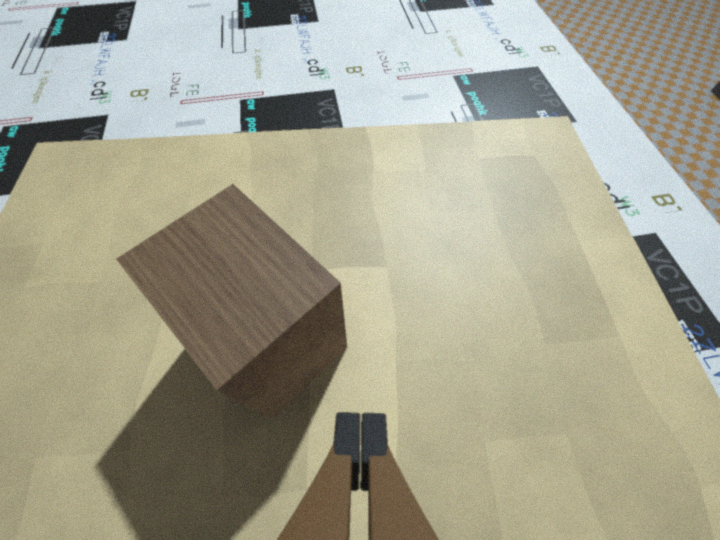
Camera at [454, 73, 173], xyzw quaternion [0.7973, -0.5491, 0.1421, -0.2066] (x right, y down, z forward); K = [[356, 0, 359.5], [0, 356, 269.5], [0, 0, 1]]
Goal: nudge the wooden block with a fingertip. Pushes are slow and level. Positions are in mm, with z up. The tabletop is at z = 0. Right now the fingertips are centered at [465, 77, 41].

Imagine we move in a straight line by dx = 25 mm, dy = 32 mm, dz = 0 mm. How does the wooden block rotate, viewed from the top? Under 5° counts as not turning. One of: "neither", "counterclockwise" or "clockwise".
counterclockwise
